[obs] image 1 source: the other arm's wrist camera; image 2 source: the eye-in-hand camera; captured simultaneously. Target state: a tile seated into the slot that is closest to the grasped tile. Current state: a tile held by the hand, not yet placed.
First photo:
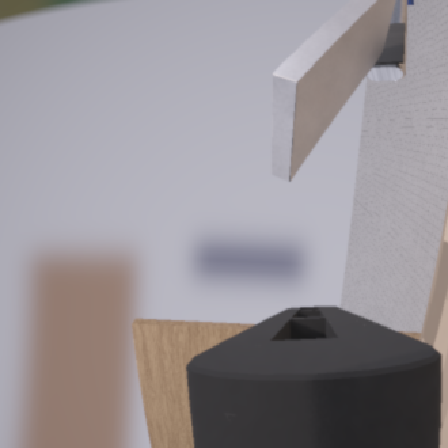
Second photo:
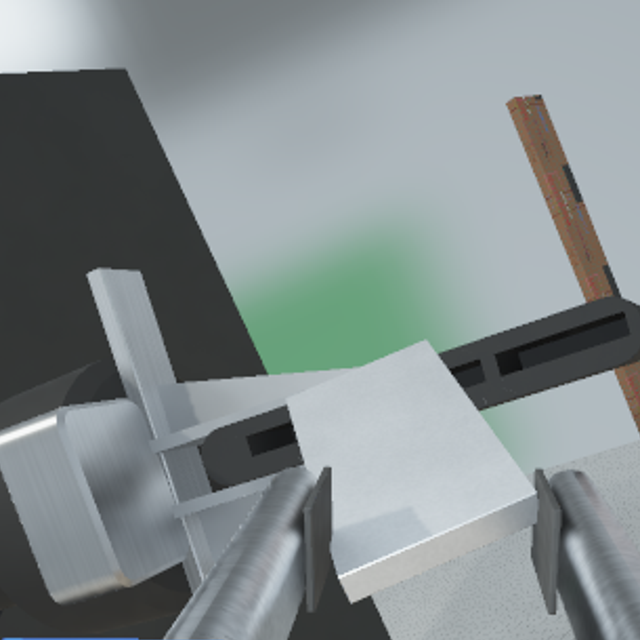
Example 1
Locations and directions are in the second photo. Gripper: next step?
Tilt the tile's tail end 22.9° toward the top of the picture and 30.2° to the far side, pivoting on its leading end. Move the tile 3.8 mm toward the bottom of the picture and 0.7 mm to the near side. Then guide it straight in.
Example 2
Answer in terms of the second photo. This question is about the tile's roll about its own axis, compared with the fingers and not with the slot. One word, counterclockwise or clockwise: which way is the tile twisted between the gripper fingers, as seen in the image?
counterclockwise
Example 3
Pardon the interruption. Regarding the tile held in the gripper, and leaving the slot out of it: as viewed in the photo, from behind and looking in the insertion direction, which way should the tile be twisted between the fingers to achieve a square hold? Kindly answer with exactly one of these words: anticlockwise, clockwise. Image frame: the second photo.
clockwise
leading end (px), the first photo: [282, 134]
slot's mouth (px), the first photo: [308, 313]
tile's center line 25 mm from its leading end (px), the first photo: [329, 76]
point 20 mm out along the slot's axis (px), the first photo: [304, 216]
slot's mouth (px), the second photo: [423, 389]
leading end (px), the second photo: [360, 379]
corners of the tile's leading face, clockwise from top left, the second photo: [285, 398], [425, 339], [433, 361], [295, 420]
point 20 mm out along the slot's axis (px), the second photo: [396, 393]
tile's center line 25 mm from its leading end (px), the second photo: [384, 429]
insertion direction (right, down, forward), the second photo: [0.30, -0.18, 0.93]
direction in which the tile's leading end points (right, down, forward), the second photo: [-0.24, -0.50, 0.83]
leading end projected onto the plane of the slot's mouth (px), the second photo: [419, 374]
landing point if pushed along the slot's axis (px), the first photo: [289, 314]
